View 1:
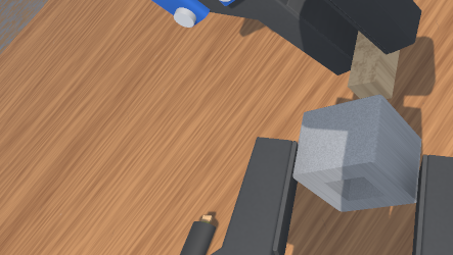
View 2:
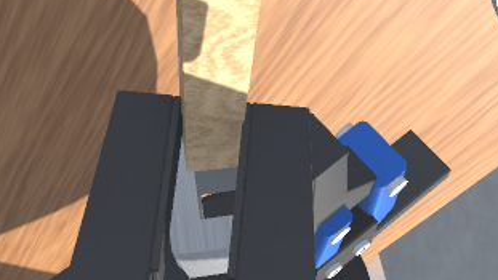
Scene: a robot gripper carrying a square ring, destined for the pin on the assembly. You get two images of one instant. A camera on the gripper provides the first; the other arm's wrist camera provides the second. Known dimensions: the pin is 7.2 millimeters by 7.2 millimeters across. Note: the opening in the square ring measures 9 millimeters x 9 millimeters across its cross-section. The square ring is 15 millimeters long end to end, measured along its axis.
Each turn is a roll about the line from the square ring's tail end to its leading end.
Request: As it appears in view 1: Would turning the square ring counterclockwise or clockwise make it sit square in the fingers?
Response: Clockwise
